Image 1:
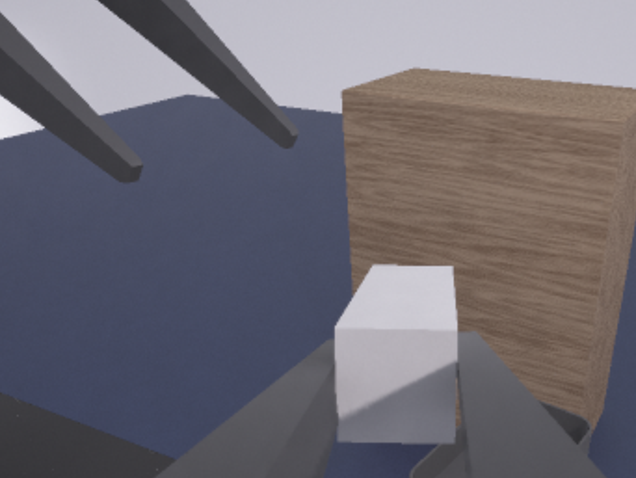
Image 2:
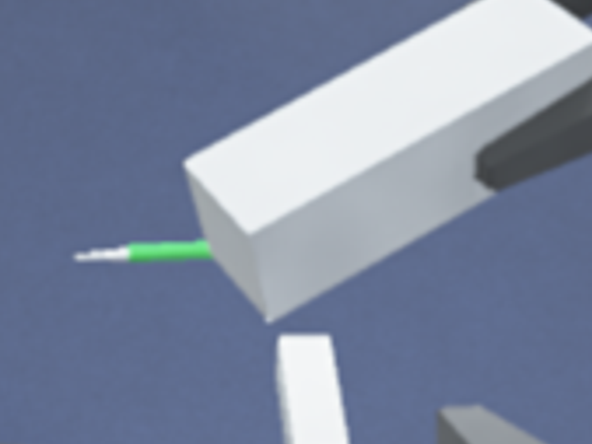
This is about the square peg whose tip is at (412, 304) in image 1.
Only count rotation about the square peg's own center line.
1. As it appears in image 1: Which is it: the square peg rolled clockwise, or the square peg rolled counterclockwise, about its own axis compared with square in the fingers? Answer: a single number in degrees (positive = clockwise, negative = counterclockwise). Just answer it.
+4.2
